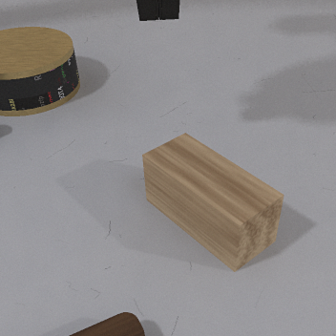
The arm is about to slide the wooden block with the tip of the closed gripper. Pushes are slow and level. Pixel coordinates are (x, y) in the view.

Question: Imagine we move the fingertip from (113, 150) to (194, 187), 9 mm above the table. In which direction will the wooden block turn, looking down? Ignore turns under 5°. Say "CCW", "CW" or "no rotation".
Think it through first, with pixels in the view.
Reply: In the view, it goes mostly right.
The center of mass is at (208, 197). Projected to the push's height, it's at (208, 208).
The push's line passes above the center of mass.
Pushing right, above the center of mass, turns it clockwise.
Answer: CW
